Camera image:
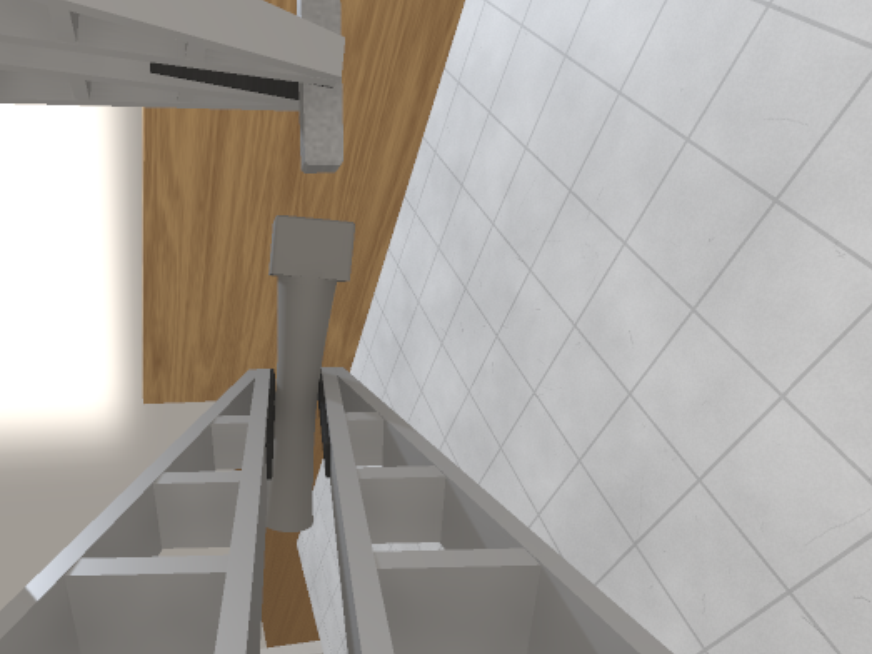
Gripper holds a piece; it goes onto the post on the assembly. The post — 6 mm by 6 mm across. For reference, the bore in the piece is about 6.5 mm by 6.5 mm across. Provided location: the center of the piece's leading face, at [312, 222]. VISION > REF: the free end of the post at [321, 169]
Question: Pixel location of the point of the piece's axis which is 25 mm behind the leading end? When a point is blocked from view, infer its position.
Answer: [298, 372]
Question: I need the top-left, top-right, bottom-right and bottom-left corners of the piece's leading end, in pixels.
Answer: [275, 214], [356, 222], [344, 229], [272, 222]
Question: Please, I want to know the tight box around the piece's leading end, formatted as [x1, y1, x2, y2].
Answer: [272, 214, 356, 229]
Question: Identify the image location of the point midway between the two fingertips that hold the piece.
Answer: [296, 382]
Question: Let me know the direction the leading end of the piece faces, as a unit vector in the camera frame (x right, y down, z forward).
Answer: [0.09, -0.99, -0.14]
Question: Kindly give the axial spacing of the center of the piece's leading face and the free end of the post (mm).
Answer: 8 mm
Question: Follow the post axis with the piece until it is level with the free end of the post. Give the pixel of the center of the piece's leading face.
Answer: [311, 173]
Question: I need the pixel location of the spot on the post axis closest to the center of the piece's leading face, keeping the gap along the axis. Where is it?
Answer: [323, 219]
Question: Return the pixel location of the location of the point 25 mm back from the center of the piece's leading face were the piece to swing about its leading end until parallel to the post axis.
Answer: [316, 374]
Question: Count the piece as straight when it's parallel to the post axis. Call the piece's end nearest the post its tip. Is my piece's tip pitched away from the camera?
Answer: No.
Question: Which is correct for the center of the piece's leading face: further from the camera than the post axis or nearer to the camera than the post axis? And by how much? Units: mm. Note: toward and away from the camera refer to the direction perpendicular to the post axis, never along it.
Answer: Further, 3 mm
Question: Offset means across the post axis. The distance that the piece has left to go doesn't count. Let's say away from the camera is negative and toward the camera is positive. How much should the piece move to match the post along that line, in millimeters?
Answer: +3 mm
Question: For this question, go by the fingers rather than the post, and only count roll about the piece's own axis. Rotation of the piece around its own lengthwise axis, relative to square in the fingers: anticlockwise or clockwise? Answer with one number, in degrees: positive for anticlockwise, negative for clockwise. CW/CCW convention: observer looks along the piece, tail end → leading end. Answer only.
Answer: -4
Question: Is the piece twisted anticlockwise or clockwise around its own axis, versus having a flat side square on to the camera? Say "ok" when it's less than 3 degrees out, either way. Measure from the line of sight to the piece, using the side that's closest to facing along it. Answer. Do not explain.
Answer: Clockwise
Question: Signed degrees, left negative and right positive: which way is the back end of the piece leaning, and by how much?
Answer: -7°
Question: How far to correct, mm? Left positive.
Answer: -2 mm
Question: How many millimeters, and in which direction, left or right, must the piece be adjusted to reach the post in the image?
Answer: 2 mm, right
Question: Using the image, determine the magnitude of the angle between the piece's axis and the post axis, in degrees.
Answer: 7 degrees
